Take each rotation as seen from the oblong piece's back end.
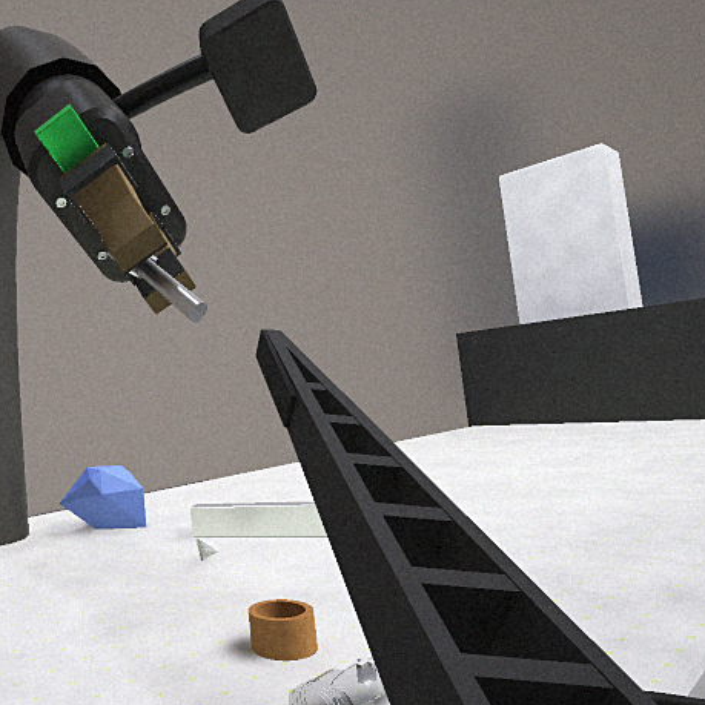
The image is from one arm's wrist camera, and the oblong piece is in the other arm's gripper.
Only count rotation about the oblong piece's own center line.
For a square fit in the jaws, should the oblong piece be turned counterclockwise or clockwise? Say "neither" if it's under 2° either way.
counterclockwise
